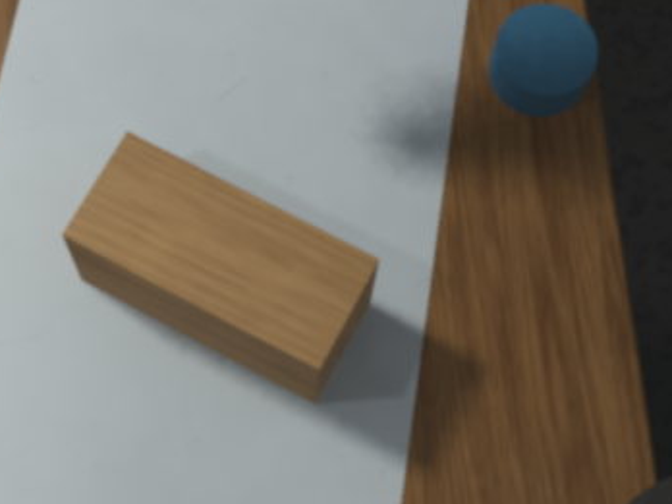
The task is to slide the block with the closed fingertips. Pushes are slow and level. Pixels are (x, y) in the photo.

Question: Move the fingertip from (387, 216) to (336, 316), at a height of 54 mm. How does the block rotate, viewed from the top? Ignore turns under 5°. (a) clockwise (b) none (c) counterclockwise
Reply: a

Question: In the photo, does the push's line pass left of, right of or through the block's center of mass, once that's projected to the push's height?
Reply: Right of it

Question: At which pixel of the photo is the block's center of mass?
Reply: (223, 270)

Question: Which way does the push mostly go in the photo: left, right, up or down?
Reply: down
